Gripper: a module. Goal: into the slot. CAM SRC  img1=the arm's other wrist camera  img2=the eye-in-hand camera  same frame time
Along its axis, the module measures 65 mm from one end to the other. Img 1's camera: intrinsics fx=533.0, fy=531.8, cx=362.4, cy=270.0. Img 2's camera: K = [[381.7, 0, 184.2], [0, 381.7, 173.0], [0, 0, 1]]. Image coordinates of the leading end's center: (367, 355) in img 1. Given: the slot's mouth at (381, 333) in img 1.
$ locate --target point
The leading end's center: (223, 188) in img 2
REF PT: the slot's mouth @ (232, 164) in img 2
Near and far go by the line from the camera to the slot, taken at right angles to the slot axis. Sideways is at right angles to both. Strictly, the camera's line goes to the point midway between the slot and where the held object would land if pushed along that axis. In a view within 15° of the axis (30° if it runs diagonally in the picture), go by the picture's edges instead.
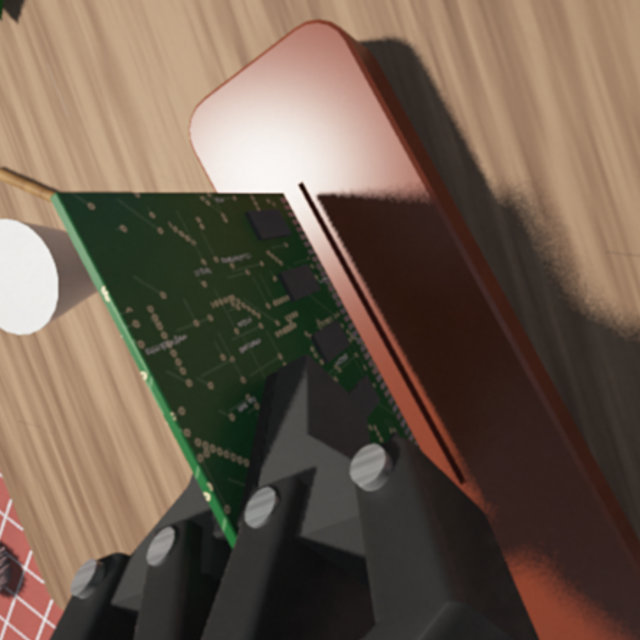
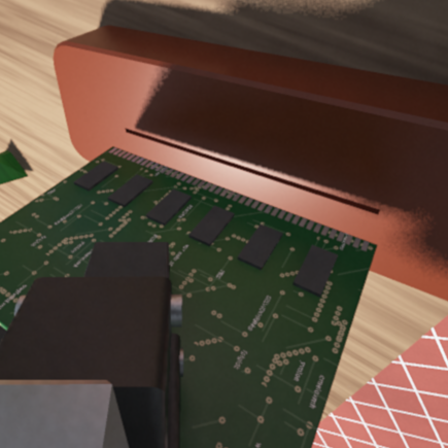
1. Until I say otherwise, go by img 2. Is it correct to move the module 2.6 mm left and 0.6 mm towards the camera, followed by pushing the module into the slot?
Yes. It's already straight, so go ahead.
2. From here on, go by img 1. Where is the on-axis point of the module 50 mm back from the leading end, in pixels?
(271, 449)
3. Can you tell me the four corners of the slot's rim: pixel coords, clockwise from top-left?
(300, 190), (306, 186), (463, 476), (457, 478)
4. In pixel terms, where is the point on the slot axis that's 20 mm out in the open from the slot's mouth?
(358, 356)
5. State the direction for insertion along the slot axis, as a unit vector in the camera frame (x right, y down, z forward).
[0.30, -0.16, 0.94]
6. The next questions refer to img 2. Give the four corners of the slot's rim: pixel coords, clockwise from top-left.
(129, 129), (373, 207), (371, 212), (129, 133)
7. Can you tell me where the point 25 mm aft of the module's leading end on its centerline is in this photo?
(177, 239)
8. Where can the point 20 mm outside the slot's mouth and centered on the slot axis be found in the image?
(202, 199)
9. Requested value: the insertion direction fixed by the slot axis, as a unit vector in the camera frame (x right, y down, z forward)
[0.53, -0.51, 0.68]
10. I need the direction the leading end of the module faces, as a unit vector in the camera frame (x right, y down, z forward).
[0.54, -0.50, 0.67]
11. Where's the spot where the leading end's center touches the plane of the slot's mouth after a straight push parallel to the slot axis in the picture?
(238, 171)
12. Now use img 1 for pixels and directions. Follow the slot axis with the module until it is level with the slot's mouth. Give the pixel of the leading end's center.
(379, 342)
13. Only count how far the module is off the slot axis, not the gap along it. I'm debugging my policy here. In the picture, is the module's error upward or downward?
Downward
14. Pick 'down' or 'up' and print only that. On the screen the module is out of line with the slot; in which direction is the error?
down
